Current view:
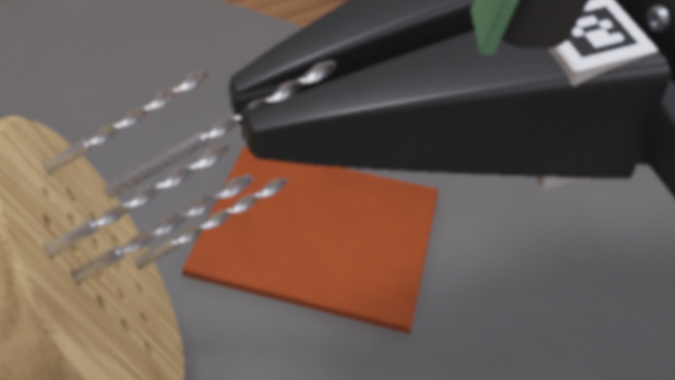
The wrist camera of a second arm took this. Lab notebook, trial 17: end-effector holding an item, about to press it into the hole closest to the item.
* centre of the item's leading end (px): (107, 193)
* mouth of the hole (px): (72, 220)
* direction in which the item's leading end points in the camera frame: [-0.84, 0.48, 0.24]
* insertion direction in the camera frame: [-0.84, 0.50, 0.22]
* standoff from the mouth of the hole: 10.8 mm
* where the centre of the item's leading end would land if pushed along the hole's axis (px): (67, 216)
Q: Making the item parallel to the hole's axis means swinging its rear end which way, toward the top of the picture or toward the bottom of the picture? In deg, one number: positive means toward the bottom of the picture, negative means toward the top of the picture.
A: -1
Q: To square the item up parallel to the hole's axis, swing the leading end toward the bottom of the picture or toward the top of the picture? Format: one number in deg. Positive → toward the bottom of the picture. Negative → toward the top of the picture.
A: 1
